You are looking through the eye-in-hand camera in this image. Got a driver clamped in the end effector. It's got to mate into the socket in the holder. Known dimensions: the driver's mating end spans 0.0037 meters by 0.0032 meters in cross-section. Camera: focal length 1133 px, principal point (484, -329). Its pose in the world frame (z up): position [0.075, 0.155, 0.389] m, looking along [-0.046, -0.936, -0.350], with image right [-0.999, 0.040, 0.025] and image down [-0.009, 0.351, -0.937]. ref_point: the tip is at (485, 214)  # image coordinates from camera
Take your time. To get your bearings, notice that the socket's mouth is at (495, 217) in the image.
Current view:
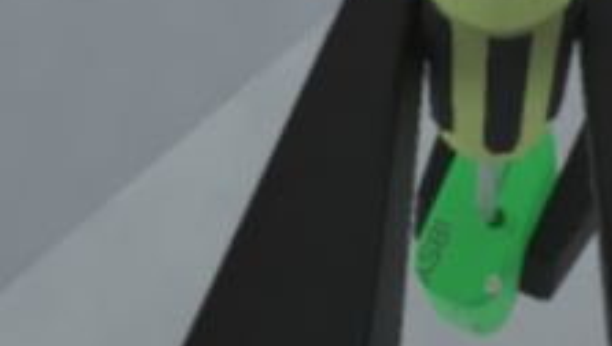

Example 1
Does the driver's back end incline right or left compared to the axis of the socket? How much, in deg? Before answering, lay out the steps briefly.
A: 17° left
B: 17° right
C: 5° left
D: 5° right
Tip at (485, 214)
50 mm back along its center line: (490, 129)
If it were straight, that would be at (461, 127)
The difference has a component of 29.0 px right
At about 6.31 px/mm, that's 29.0 / 6.31 = 4.6 mm
Its back end leans asin(4.6 / 50) = 5° that way, so its tip points left
Answer: D
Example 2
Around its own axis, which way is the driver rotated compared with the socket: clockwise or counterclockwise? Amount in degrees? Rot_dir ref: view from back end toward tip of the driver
Unclear from this view: probably between 7° counterclockwise and 42° counterclockwise. A closer look or another angle would help.
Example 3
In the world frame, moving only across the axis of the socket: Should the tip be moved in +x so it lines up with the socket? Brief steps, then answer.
Move right ≈ 1.7 mm, along [-0.99, 0.08, 0.09]
Move down in the image ≈ 0.1 mm, along [0.02, 0.87, -0.49]
x: 1.7 × -0.99 + 0.1 × 0.02 = -1.7 mm
Answer: No
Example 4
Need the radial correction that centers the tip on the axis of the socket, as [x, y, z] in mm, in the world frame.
[-1.7, 0.2, 0.1]
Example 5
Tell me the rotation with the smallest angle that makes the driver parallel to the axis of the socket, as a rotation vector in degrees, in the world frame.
[1, 5, -3]
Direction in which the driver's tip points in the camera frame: [-0.01, 0.64, 0.77]
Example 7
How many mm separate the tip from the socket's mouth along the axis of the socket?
Hard to tell from nearly end-on: about 0 to 22 mm. A side view would help.
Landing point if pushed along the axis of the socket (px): (486, 217)
